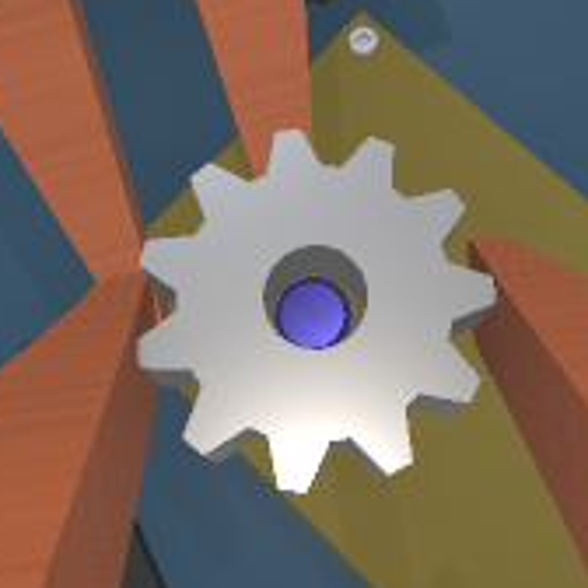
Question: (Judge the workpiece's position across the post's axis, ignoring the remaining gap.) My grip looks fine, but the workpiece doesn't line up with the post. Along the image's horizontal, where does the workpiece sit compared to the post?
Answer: To the right of it.
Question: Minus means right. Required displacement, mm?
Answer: 1 mm
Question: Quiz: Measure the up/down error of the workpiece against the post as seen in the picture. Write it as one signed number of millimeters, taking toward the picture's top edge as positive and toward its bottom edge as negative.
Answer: -1 mm
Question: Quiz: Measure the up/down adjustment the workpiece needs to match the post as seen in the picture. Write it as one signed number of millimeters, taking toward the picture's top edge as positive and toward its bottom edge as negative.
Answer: +1 mm
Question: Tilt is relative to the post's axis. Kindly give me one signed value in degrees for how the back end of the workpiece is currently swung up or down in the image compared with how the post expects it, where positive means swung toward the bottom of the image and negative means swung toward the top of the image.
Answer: -6°
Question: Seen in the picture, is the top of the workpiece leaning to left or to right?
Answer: right
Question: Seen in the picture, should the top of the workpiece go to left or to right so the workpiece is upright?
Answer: left
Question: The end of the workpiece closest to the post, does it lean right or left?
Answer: It leans left.
